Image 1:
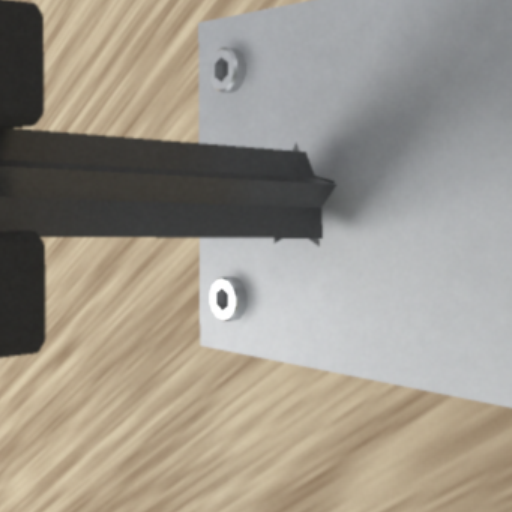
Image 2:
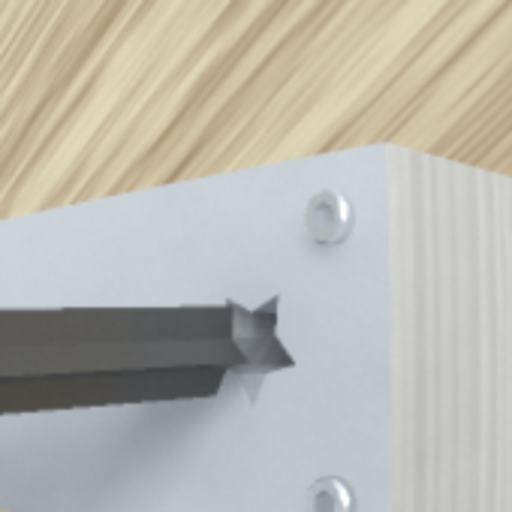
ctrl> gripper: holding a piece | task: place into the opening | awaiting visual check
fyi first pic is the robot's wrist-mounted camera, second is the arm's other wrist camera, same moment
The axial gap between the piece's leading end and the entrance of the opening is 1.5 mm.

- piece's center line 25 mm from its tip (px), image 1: (67, 189)
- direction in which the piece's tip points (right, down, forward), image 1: [0.77, 0.03, 0.64]
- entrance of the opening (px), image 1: (296, 199)
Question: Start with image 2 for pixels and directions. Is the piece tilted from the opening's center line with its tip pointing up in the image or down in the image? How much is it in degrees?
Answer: up, 2.6 degrees
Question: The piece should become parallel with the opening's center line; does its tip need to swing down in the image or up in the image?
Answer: down
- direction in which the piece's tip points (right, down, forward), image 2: [0.77, -0.06, 0.63]
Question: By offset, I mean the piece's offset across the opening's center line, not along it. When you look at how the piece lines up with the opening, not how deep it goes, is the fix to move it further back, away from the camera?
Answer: No
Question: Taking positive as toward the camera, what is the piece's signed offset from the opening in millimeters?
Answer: -3 mm
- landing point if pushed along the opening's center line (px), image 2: (228, 347)
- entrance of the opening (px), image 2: (251, 345)
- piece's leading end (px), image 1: (306, 199)
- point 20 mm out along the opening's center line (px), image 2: (64, 342)
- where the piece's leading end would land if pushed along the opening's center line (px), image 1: (317, 198)
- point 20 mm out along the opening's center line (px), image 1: (117, 202)
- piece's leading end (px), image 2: (216, 347)
